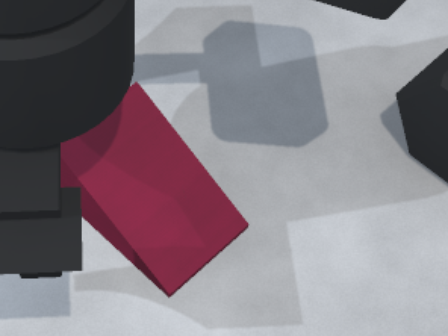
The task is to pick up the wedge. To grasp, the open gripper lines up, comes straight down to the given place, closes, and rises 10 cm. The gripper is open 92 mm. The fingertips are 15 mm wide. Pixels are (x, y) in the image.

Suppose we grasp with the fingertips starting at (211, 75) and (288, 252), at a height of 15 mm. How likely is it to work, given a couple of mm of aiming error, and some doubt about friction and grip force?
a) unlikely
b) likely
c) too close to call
a
